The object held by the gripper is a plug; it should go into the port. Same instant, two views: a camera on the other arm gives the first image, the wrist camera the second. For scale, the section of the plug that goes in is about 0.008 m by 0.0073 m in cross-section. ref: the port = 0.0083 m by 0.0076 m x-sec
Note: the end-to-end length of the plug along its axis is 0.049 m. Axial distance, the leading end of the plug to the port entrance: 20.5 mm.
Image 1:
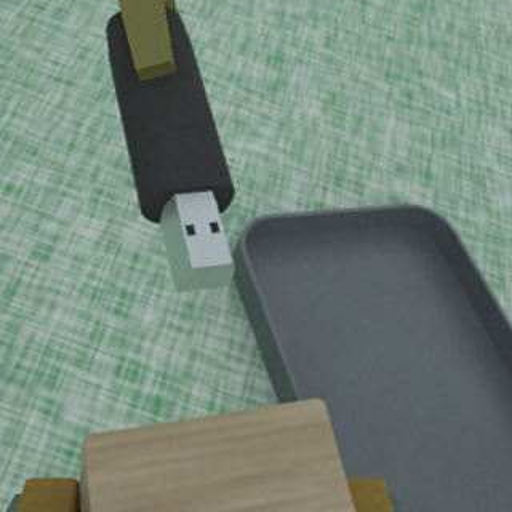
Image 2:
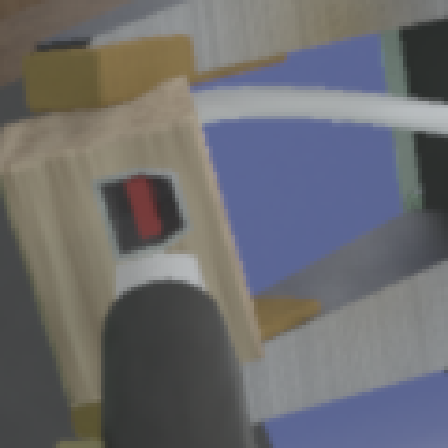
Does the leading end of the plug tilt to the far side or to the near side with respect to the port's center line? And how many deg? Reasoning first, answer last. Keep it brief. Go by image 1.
Leading end at [207, 277]
30 mm back along its center line: [165, 111]
If it were straight, that would be at [170, 109]
The difference has a component of 0.9 px to the far side
At about 3.74 px/mm, that's 0.9 / 3.74 = 0.2 mm
Its rear end leans asin(0.2 / 30) = 0° that way
Final answer: 0°
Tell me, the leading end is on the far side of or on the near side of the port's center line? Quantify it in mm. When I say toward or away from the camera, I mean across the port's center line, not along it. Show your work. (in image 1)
Image 1: leading end at [207, 277], port at [242, 428]
Image 2: leading end at [165, 291], port at [143, 211]
Let g be the gap along the axis, d the offset away from image 1's camera, and s the offset to the right in image 1
s ≈ -0.2 mm
In image 1 it looks 20.1 mm out along the axis: 0.96 g - 0.27 d = 20.1
In image 2 it looks 1.4 mm across the axis (right is positive): -1.0 d + 0.05 s = 1.4
Solving: g = 20.5 mm, d = -1.4 mm
Final answer: Near side, 1.4 mm
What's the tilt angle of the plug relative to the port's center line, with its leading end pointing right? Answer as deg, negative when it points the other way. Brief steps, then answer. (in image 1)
Leading end at [207, 277]
30 mm back along its center line: [165, 111]
If it were straight, that would be at [170, 109]
The difference has a component of 5.5 px left
At about 6.24 px/mm, that's 5.5 / 6.24 = 0.9 mm
Its rear end leans asin(0.9 / 30) = 2° that way, so its leading end points right
Final answer: 2
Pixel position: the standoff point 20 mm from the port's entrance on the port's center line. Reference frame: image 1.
[210, 284]
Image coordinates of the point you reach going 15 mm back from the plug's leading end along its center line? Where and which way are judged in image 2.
[173, 370]
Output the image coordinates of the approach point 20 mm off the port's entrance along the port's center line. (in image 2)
[150, 287]
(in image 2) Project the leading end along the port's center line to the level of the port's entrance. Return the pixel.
[156, 213]
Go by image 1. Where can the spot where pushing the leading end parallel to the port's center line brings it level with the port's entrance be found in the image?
[239, 426]
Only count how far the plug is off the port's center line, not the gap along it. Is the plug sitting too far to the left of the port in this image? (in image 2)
No
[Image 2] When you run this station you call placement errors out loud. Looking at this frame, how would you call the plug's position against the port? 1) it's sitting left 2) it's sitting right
2
